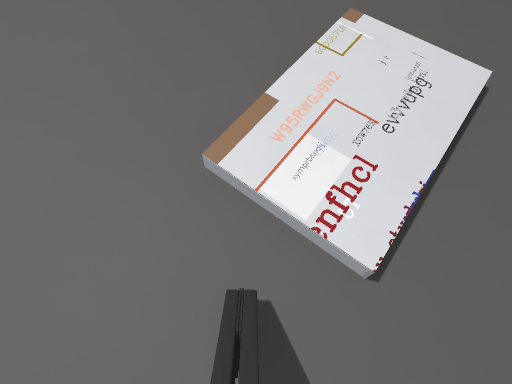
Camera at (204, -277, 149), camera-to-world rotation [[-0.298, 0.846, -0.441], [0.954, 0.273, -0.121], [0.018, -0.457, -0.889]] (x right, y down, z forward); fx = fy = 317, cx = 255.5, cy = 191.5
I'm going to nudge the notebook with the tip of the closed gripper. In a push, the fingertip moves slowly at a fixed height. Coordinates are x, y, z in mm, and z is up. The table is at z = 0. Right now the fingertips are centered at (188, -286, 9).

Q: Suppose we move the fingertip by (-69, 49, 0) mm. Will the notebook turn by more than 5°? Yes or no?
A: Yes
